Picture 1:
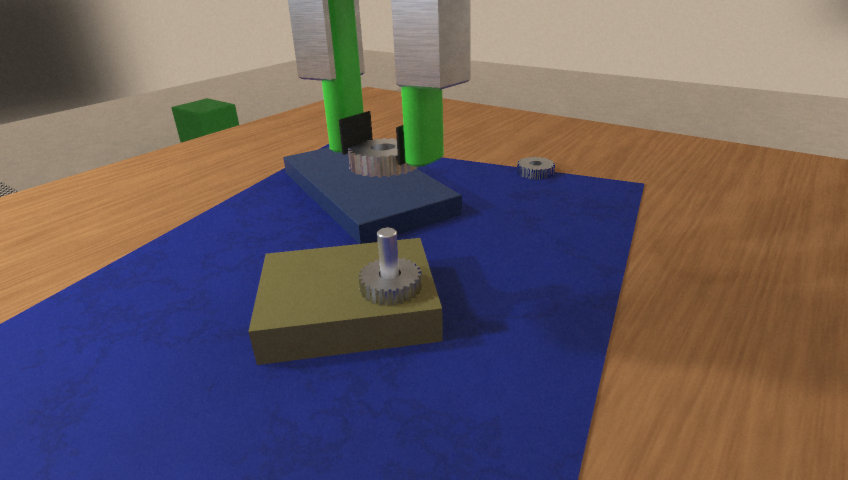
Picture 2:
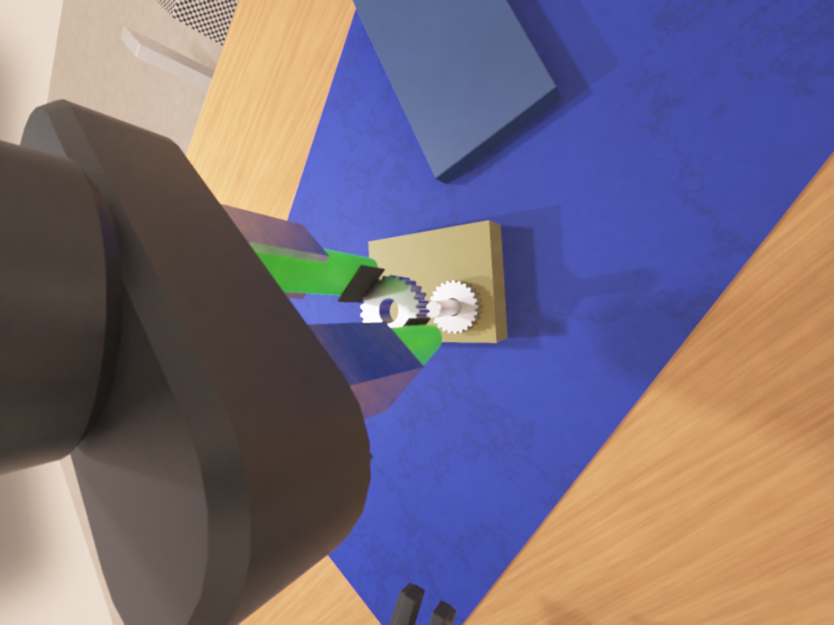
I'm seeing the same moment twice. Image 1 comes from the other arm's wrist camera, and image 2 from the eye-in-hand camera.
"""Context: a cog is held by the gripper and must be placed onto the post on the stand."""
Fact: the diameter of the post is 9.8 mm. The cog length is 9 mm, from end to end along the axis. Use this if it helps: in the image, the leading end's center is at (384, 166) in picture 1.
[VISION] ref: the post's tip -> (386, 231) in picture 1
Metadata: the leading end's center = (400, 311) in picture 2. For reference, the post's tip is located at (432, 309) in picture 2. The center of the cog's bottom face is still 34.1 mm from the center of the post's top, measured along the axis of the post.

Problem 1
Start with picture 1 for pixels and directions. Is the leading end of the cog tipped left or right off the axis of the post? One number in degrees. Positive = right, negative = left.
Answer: 0

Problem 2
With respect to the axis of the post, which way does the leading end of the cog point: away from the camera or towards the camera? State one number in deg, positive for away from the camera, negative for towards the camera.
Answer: -4

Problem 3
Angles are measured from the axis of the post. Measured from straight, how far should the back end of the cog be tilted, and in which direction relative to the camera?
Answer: 4°, toward the camera

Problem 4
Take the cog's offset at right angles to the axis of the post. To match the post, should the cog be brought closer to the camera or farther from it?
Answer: Closer

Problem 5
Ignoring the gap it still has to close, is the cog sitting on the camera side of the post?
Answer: No
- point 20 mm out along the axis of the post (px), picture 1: (384, 195)
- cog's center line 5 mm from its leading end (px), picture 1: (384, 155)
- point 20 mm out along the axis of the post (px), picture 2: (413, 312)
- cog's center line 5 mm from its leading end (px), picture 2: (393, 311)
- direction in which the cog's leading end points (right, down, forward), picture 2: [0.53, 0.02, 0.85]
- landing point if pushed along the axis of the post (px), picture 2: (435, 306)
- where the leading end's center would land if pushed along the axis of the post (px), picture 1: (389, 230)

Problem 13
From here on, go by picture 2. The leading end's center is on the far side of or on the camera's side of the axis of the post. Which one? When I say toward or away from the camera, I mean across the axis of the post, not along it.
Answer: camera's side
